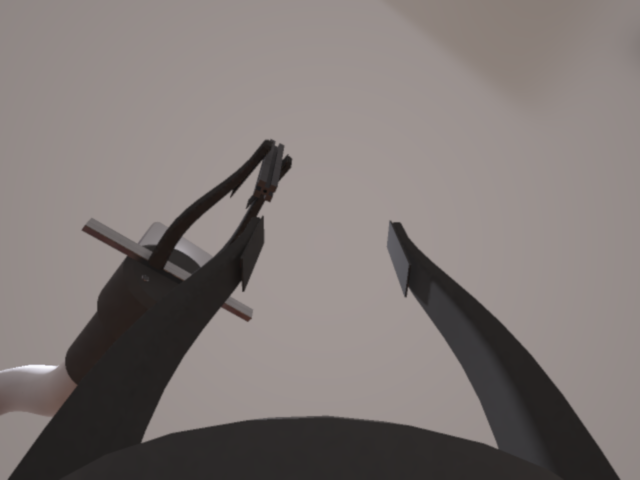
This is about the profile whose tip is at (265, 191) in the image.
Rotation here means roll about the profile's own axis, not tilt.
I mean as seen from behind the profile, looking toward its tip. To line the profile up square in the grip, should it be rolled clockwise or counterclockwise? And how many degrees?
15 degrees counterclockwise

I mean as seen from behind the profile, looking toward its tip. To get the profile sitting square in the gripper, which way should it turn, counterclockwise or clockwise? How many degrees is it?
15 degrees counterclockwise

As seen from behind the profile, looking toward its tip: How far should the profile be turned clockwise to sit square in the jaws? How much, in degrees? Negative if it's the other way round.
-15
